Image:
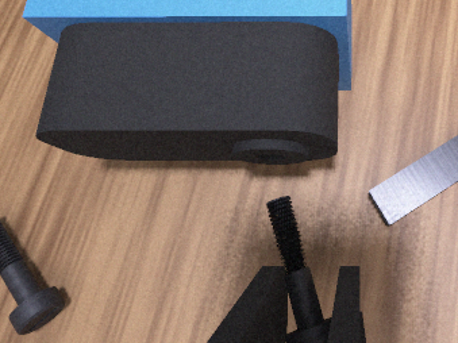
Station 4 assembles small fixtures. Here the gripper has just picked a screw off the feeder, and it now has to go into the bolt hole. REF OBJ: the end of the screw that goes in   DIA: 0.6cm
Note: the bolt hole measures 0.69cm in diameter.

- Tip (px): (278, 200)
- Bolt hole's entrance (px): (270, 157)
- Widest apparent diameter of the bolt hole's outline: 30 px
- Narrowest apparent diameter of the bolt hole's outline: 6 px
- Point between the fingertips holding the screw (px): (314, 301)
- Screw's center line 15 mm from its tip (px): (295, 267)
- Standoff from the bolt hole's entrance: 9 mm
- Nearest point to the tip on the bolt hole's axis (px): (268, 198)
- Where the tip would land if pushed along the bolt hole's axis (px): (280, 159)
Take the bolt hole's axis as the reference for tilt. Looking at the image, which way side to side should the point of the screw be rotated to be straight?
Right
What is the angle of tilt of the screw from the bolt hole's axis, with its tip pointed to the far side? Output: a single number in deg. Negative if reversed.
3
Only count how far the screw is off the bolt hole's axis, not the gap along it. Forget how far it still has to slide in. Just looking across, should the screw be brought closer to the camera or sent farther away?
closer
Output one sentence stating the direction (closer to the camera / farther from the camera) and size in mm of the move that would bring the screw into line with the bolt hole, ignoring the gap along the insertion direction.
Move it 2 mm closer to the camera.
